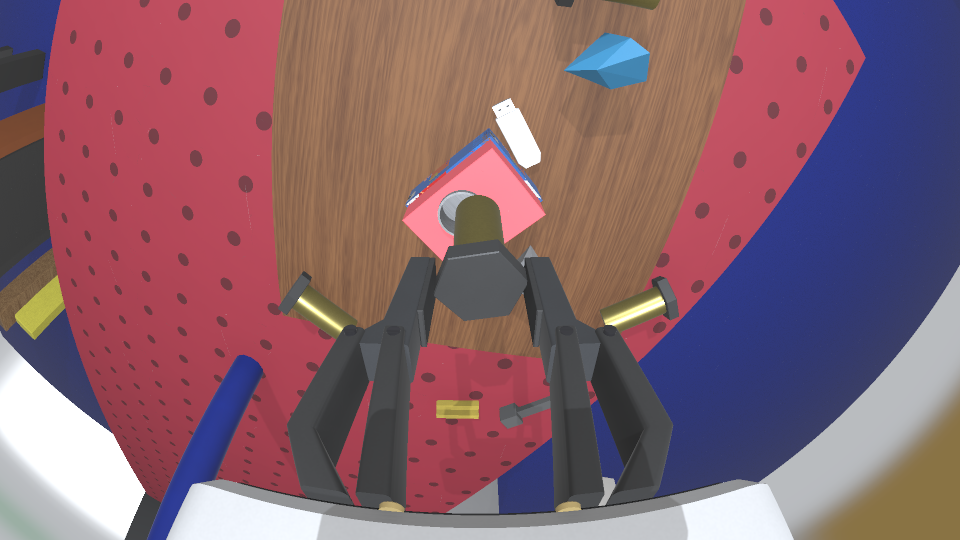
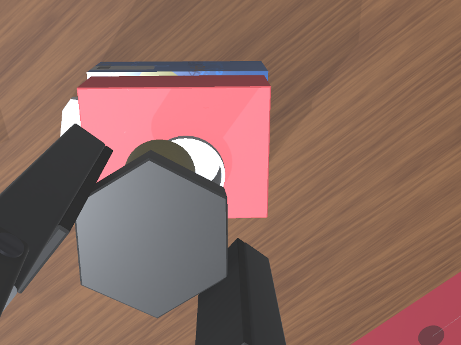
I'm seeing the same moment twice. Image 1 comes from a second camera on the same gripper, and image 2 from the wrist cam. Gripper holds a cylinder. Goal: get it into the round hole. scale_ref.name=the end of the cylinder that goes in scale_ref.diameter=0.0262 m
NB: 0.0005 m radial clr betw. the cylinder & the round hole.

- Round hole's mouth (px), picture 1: (462,215)
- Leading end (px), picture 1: (477,215)
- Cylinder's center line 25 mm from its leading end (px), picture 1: (478,238)
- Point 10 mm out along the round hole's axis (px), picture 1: (461,222)
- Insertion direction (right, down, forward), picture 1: [-0.01, -0.52, 0.85]
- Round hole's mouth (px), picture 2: (186,175)
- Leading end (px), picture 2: (160,174)
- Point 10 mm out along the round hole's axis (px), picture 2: (185,184)
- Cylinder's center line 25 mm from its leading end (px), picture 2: (158,193)
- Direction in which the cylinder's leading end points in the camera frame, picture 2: [-0.11, -0.26, 0.96]
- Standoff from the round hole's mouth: 7.3 mm
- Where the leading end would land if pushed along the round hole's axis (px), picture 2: (161,167)
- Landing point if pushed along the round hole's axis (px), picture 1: (477,210)
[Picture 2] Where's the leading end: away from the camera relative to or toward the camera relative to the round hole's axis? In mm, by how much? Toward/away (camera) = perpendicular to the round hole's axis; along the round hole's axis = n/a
1.5 mm toward
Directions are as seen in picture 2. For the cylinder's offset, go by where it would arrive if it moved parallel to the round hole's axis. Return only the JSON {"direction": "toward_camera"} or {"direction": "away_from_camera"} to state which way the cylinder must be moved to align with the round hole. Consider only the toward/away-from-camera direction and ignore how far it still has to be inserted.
{"direction": "away_from_camera"}
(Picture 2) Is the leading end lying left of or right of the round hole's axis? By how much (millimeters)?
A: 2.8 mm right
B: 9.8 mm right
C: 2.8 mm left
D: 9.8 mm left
D
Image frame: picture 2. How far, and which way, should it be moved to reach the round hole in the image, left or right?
9.8 mm right
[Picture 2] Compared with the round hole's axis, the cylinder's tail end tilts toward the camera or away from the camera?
Toward
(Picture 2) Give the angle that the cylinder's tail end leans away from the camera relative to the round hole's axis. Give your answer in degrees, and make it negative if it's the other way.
-6
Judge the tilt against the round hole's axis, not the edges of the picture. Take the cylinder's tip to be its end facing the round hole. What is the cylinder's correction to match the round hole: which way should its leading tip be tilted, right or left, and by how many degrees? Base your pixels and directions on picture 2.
Right, 3 degrees
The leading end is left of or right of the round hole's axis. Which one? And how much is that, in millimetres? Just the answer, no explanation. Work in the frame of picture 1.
9.3 mm right
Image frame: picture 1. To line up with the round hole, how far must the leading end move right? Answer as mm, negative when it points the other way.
-9.3
